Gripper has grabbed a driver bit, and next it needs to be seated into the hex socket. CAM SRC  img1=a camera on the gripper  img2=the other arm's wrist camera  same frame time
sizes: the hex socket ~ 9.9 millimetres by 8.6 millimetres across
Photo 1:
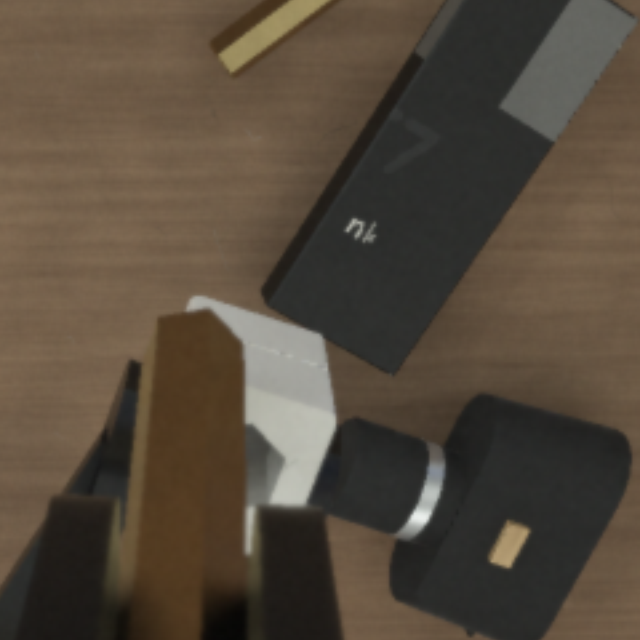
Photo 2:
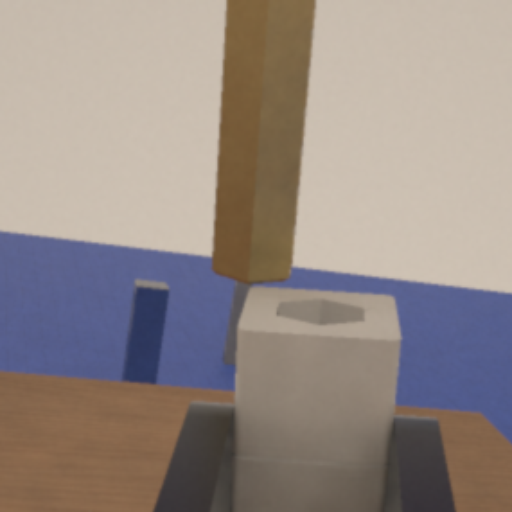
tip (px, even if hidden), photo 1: [193, 350]
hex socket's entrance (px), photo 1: [235, 468]
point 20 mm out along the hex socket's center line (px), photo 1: [235, 560]
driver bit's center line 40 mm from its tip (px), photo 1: [181, 588]
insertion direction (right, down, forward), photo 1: [0.05, -0.44, 0.90]
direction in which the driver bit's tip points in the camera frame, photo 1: [0.04, -0.53, 0.84]
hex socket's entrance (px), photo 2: [320, 311]
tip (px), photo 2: [252, 271]
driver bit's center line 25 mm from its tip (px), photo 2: [270, 27]
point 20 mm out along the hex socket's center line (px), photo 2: [335, 102]
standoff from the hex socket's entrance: 1.1 mm
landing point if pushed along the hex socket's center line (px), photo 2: [251, 281]
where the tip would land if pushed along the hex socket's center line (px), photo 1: [193, 346]
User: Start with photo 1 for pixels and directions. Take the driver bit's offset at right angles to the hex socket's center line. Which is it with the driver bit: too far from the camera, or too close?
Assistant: Too close to the camera, 12.2 mm.
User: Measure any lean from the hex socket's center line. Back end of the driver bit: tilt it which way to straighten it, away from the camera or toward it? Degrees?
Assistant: Toward the camera, 6°
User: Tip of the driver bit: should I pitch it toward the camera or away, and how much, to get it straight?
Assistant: Away, 6°
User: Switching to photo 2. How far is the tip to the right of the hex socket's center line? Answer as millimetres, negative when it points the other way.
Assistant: -7.3
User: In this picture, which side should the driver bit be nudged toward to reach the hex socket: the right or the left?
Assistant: It should be nudged toward the right.
